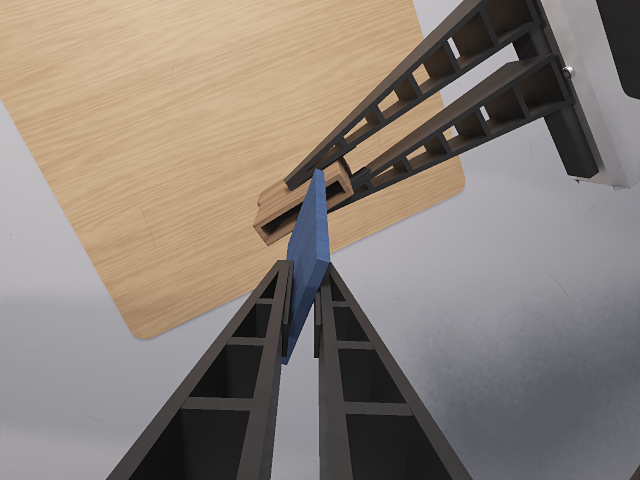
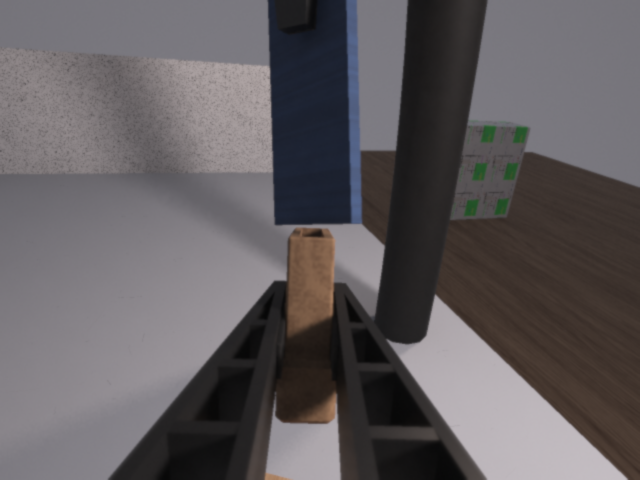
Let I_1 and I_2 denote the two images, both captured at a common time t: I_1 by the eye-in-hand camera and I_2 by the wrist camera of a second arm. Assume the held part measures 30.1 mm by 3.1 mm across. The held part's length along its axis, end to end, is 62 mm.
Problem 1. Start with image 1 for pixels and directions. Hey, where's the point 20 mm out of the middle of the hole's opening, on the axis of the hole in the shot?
(301, 230)

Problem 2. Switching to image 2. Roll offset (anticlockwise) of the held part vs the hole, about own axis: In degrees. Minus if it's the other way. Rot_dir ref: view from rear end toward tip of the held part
38

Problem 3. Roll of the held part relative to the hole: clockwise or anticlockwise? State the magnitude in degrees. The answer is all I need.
anticlockwise, 38 degrees

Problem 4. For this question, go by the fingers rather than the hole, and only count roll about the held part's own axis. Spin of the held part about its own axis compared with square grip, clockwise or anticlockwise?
clockwise

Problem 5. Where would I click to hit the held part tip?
(313, 224)

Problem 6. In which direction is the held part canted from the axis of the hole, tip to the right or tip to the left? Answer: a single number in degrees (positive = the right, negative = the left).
4

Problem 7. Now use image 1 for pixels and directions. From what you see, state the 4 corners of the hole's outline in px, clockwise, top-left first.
(260, 227), (337, 179), (345, 192), (269, 239)

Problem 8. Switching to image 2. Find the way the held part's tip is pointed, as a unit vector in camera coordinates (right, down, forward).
[0.03, 1.00, 0.04]

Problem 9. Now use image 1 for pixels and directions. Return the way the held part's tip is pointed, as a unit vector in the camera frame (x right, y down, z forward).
[-0.01, -0.45, 0.89]

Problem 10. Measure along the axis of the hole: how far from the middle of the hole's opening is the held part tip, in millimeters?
1.9 mm

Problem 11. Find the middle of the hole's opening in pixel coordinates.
(302, 210)

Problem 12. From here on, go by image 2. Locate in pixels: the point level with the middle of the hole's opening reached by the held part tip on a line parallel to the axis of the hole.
(313, 232)

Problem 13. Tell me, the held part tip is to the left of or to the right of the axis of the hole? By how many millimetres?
right, 0.4 mm

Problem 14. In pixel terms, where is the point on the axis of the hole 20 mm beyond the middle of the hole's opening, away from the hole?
(314, 150)

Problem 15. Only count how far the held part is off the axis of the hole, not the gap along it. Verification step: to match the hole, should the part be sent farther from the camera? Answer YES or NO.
YES

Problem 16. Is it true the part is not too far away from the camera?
Yes

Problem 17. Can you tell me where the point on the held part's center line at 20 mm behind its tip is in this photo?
(311, 141)

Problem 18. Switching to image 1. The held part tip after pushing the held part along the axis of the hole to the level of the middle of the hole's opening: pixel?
(305, 207)

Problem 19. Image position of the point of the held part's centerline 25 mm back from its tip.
(303, 241)

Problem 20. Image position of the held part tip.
(305, 208)

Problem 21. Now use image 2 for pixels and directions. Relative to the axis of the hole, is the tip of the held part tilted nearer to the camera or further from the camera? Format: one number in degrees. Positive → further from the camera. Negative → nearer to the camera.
-2

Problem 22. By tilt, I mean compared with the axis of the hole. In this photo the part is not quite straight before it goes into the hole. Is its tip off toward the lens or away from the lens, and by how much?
Toward the lens, 2°

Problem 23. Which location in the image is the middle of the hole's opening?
(311, 232)
